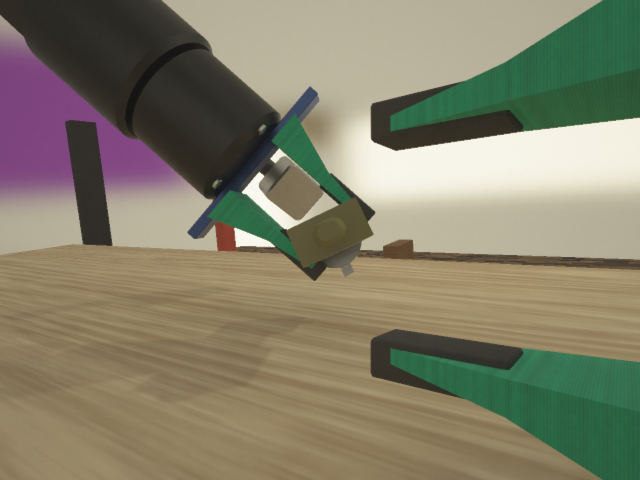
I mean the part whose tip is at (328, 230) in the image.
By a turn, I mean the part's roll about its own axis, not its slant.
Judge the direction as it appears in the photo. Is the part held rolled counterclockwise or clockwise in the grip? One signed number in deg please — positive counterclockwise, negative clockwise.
-23
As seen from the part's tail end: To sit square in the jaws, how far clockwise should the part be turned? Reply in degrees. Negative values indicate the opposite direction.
23
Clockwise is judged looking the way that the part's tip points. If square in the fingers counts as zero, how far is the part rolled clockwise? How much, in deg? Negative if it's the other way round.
-23
